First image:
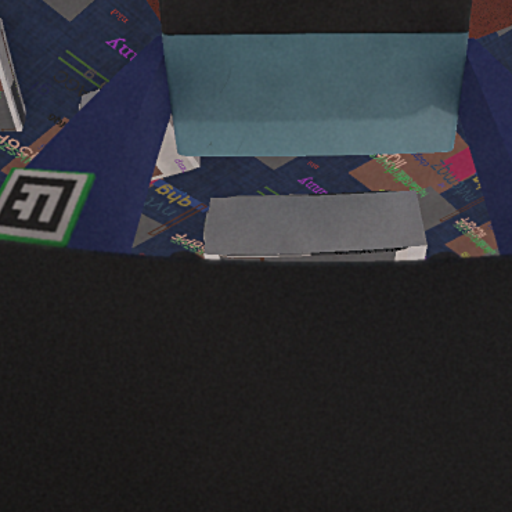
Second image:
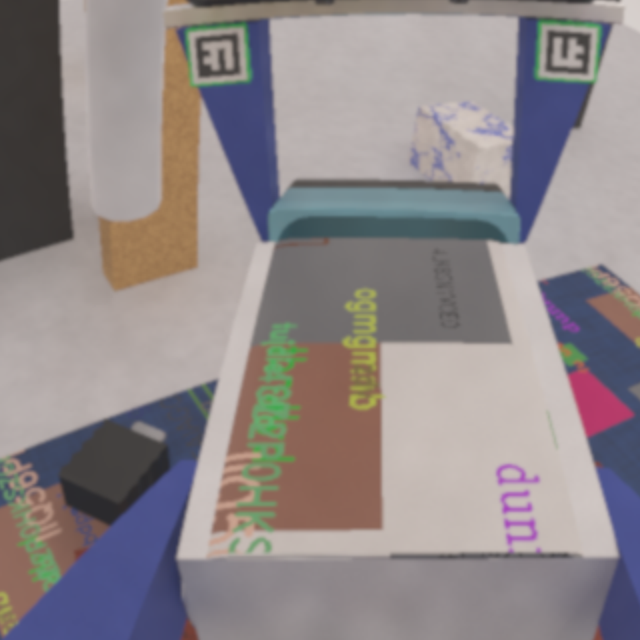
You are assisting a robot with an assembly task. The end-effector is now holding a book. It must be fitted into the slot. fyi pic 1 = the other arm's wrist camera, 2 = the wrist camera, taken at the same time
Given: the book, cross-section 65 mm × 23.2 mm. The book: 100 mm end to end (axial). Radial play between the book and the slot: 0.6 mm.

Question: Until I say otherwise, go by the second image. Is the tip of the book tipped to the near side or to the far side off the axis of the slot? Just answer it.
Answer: near side

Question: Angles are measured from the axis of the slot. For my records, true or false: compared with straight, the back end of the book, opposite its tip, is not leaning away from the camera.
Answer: False

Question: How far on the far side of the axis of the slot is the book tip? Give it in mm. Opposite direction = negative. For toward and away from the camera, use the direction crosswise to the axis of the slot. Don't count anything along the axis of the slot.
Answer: -3.1

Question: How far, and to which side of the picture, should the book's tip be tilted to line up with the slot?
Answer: 2° to the right

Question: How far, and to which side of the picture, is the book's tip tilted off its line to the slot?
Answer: 2° to the left

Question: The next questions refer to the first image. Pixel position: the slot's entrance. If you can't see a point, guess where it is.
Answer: (314, 126)

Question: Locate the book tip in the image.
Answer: (312, 223)

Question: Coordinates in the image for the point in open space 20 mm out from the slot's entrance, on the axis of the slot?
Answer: (315, 185)

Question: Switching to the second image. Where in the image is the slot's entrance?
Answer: (393, 258)

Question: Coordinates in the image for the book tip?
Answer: (388, 280)

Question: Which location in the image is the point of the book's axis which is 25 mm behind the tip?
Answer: (389, 334)

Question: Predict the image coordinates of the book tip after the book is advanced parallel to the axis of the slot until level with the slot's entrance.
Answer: (390, 247)

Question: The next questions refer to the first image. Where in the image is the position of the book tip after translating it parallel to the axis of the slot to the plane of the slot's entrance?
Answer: (311, 132)

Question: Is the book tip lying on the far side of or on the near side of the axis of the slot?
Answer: near side

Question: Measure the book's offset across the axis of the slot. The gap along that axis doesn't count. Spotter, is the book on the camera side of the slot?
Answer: Yes
